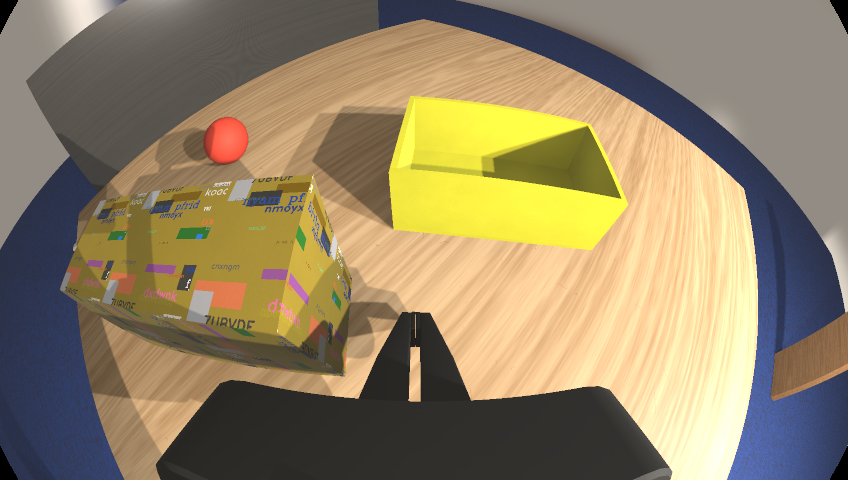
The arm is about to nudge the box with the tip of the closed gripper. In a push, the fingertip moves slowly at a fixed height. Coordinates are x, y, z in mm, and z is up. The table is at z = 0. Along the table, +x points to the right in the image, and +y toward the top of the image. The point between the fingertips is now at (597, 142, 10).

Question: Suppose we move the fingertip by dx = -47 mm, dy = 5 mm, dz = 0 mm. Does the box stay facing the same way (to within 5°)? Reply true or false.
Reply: true

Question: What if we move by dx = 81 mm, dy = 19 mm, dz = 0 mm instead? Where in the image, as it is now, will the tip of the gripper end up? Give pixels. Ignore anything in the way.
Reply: (548, 287)

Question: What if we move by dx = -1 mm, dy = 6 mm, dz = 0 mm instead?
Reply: (414, 310)

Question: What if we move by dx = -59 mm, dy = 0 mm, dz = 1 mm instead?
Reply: (312, 315)

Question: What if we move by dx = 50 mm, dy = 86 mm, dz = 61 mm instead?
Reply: (507, 132)
